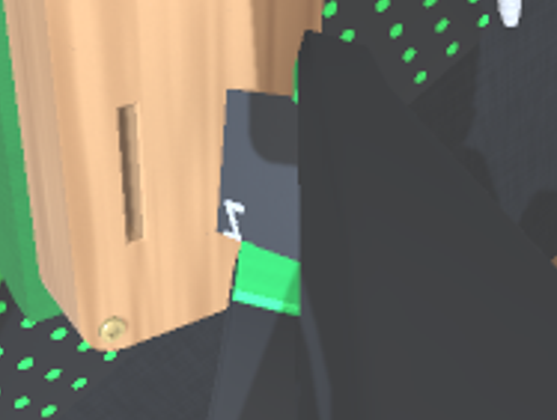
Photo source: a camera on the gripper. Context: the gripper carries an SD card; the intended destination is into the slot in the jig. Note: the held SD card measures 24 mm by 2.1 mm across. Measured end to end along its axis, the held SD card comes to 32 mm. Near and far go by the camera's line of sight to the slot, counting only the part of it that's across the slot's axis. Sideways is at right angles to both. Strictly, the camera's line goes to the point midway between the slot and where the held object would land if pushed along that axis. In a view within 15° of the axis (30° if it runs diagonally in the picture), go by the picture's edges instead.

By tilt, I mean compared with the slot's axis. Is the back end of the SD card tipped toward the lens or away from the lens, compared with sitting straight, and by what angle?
Toward the lens, 8.8°

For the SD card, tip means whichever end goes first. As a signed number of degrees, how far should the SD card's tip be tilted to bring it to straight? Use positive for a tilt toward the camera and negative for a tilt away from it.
+8.8°

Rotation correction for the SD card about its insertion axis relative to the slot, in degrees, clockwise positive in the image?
-15.0

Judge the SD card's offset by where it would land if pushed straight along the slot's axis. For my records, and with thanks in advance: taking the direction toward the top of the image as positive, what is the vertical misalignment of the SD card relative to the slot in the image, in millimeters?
+11.9 mm

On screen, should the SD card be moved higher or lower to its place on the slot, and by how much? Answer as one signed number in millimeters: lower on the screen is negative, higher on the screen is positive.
-11.9 mm

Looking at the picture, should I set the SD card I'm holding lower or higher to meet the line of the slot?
lower

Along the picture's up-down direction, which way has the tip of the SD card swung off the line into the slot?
Downward

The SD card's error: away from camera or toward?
Away from the camera.
